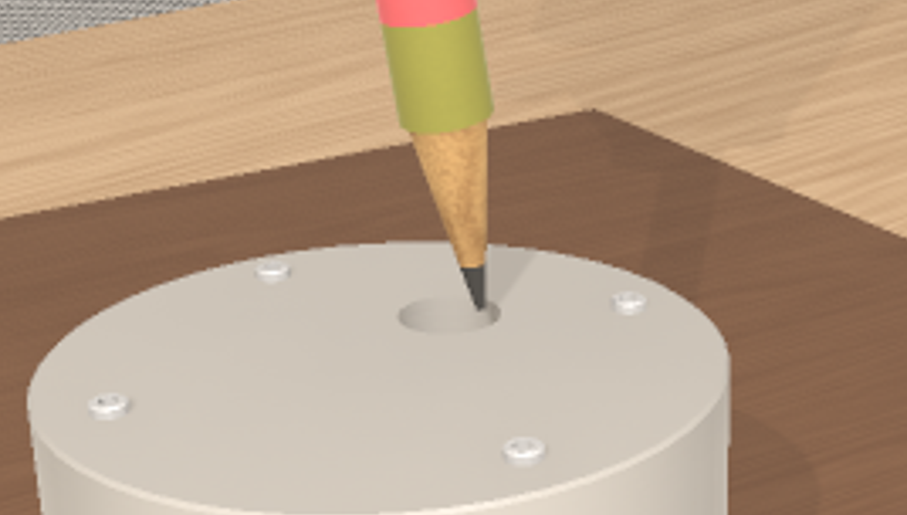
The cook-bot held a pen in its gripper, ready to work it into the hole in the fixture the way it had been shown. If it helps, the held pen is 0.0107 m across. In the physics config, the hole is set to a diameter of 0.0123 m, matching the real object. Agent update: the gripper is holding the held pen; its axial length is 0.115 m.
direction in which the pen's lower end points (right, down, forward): [0.12, 0.89, 0.43]

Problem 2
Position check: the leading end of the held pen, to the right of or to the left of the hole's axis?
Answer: right

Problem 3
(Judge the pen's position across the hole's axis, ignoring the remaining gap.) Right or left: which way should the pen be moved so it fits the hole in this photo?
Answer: left
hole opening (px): [449, 314]

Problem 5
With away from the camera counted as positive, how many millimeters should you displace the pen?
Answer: 3.2 mm
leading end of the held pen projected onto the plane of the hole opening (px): [481, 323]
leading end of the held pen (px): [480, 308]
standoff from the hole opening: 1.8 mm
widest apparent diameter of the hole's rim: 104 px
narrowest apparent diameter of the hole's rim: 38 px

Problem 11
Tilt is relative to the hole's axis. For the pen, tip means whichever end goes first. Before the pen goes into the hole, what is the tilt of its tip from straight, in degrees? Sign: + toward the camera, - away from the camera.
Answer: -4°
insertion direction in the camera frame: [0.01, 0.93, 0.37]
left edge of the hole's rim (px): [397, 316]

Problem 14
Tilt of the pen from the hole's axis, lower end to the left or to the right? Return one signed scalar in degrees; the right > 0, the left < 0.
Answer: 7

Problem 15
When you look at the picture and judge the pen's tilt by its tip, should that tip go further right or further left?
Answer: The tip should go further left.
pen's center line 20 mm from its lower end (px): [452, 148]
